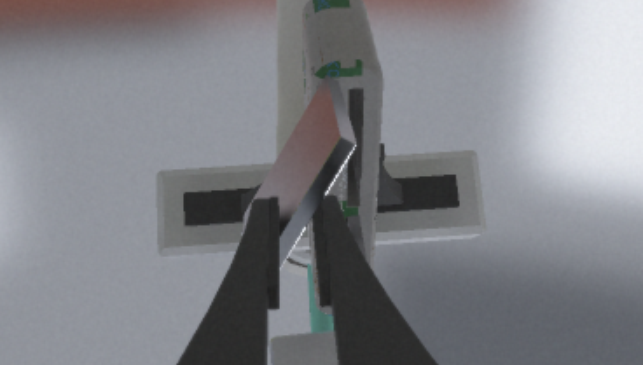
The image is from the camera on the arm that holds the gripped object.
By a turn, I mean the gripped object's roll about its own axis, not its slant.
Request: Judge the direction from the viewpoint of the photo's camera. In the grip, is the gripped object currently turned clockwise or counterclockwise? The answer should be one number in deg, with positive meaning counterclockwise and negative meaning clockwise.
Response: -32
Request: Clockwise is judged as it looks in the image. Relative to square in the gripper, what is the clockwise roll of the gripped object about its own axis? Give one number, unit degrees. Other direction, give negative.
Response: 32
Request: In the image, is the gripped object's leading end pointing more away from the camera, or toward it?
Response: away
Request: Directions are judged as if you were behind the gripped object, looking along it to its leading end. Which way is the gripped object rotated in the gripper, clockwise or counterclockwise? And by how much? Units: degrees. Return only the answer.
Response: 32° clockwise
